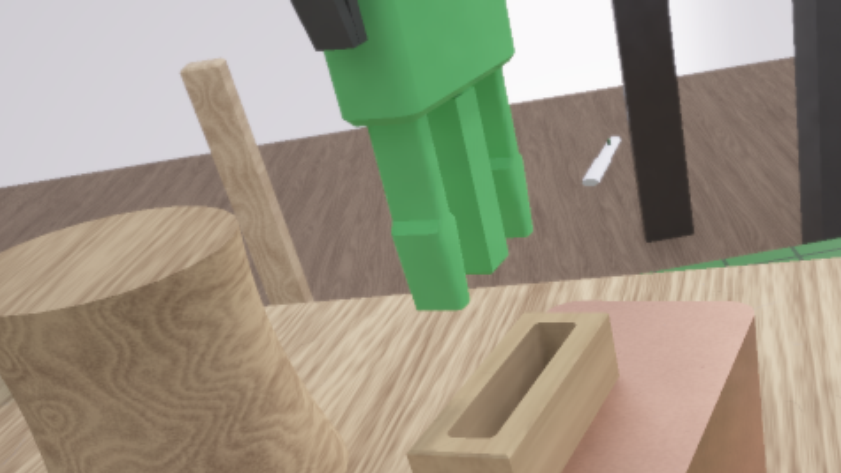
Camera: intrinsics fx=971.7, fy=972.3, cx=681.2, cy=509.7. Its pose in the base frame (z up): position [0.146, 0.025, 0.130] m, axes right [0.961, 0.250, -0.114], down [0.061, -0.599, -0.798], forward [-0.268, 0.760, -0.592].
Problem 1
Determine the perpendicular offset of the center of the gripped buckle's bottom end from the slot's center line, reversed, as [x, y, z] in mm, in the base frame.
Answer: [2.9, -2.2, 0.0]
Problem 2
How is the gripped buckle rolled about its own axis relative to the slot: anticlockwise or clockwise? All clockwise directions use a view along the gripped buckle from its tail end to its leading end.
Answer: anticlockwise
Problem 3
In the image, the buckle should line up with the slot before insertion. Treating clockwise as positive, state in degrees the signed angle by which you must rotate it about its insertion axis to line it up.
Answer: +4°
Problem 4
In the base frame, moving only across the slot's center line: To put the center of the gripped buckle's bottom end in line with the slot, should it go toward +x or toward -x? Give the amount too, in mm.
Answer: +x, 3 mm
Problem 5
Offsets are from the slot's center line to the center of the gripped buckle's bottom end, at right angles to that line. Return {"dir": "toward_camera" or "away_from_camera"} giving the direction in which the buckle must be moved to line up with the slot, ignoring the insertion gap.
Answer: {"dir": "toward_camera"}
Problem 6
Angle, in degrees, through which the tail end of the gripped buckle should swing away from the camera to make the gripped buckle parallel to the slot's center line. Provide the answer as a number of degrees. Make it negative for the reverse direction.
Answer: -2
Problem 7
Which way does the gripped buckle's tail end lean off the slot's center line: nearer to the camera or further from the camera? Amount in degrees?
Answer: further, 2°
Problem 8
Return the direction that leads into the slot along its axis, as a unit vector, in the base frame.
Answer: [0.00, 0.00, -1.00]
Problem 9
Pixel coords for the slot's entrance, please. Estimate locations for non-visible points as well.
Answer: (516, 374)
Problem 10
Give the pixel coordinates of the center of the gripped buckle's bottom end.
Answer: (479, 267)
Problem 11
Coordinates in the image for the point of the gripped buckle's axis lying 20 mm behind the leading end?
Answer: (446, 119)
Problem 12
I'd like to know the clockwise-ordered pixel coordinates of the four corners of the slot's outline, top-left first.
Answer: (536, 321), (578, 322), (493, 439), (443, 436)
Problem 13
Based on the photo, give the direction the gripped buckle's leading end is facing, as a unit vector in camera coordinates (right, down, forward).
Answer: [0.10, 0.82, 0.56]
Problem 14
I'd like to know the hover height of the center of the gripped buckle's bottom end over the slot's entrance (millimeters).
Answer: 16 mm
